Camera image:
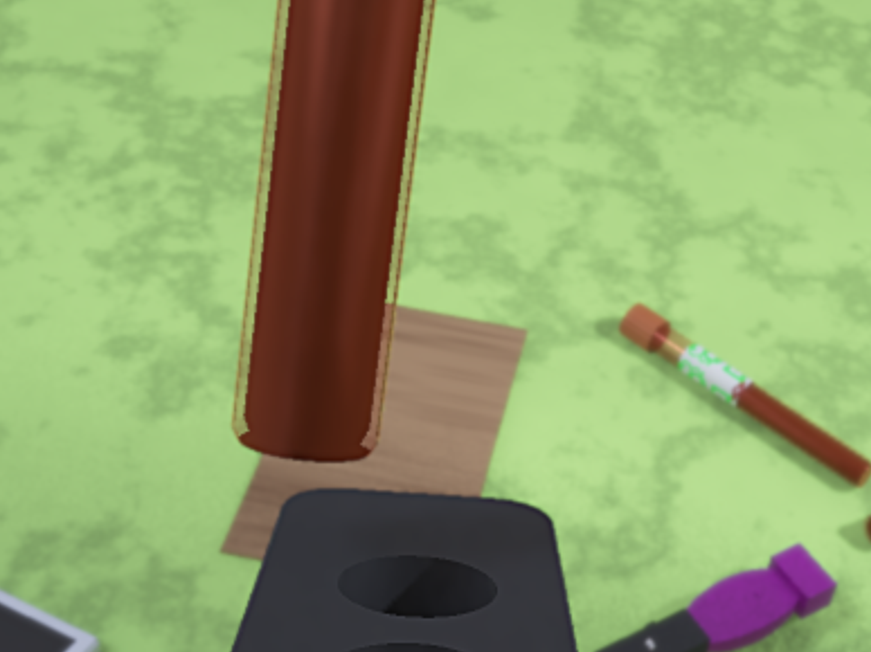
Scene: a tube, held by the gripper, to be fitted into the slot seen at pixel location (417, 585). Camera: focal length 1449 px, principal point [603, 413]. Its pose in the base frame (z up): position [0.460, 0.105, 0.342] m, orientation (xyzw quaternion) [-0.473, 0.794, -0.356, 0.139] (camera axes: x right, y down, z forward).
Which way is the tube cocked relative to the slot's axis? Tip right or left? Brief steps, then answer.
Tip at [304, 445]
20 mm back along its center line: [337, 170]
If it were straight, that would be at [318, 169]
The difference has a component of 18.1 px right
At about 14.64 px/mm, that's 18.1 / 14.64 = 1.2 mm
Its back end leans asin(1.2 / 20) = 3° that way, so its tip points left
Answer: left
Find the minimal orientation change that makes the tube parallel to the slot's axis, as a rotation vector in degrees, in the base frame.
[-5, -2, 2]
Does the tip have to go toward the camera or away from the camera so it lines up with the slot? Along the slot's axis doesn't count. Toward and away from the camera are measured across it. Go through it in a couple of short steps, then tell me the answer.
Tip at [304, 445], slot at [417, 585]
Gap along the axis ≈ 8.0 mm
Pushed straight in, it lands at [299, 547]
Its miss has a component of 32.2 px away from the camera
Scale that way ≈ 5.17 px/mm
Offset = 32.2 / 5.17 = 6.2 mm
Answer: toward
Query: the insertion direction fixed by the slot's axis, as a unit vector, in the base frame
[-0.43, 0.26, -0.87]
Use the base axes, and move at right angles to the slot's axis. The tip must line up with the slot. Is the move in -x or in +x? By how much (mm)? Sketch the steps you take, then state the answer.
Move right ≈ 8.7 mm, along [-0.46, -0.89, -0.04]
Move away from the camera ≈ -6.2 mm, along [0.78, -0.38, -0.50]
x: 8.7 × -0.46 + -6.2 × 0.78 = -8.8 mm
Answer: -x, 8.8 mm
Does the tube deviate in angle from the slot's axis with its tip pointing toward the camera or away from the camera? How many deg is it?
toward, 4 degrees
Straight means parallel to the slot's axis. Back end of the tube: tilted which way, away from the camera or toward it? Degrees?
Away from the camera, 4°
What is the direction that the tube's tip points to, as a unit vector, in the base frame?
[-0.45, 0.34, -0.83]
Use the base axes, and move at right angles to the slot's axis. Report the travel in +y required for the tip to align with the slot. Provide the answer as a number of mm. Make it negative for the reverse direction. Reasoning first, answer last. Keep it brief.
Move right ≈ 8.7 mm, along [-0.46, -0.89, -0.04]
Move away from the camera ≈ -6.2 mm, along [0.78, -0.38, -0.50]
y: 8.7 × -0.89 + -6.2 × -0.38 = -5.4 mm
Answer: -5.4
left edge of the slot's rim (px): [337, 581]
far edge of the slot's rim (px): [416, 555]
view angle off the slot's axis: 67 degrees
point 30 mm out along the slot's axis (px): [449, 161]
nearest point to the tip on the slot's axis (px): [425, 479]
